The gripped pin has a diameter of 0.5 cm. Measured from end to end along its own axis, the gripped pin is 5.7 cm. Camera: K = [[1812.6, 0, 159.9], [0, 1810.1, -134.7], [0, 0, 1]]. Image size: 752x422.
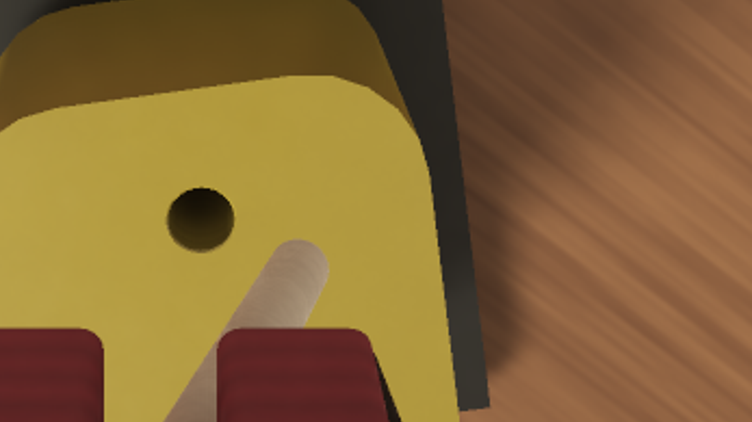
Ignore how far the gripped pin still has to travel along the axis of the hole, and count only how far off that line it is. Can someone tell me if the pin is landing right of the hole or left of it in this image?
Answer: It's landing right of it.
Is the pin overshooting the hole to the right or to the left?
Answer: right
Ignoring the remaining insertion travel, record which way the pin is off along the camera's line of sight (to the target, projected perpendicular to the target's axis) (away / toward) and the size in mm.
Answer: Toward, 2.7 mm
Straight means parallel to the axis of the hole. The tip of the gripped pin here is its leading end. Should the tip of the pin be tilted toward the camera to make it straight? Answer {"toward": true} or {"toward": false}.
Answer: {"toward": true}
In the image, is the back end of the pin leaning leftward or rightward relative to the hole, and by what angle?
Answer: Leftward, 12°
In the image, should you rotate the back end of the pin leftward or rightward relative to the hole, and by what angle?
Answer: Rightward, 12°
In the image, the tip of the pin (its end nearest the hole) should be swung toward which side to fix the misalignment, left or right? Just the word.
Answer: left
